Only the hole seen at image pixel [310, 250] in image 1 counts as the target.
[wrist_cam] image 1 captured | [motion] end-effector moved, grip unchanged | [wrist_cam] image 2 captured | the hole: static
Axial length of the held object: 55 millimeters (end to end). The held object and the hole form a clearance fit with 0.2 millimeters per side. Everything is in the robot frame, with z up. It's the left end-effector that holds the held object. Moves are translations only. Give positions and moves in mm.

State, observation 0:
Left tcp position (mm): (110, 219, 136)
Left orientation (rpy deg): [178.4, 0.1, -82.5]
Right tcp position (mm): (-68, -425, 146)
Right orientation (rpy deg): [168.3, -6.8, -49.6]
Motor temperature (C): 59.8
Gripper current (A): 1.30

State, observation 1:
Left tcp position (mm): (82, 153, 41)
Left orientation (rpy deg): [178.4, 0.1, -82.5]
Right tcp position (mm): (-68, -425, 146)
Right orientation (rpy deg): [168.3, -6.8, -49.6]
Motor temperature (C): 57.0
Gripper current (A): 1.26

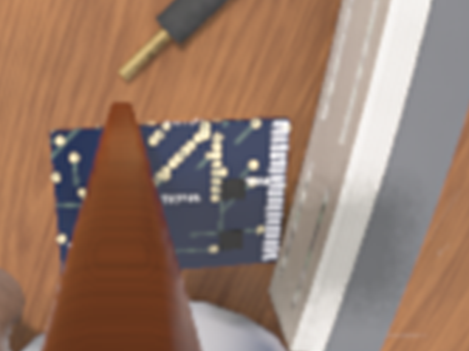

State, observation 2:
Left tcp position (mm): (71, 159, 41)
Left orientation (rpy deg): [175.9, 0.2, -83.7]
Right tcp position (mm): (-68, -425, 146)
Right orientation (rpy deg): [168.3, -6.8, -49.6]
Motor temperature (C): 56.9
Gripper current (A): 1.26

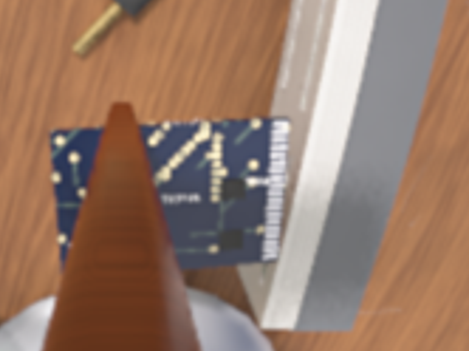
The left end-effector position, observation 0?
(110, 219, 136)
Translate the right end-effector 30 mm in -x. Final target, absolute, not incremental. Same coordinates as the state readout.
(-98, -425, 146)
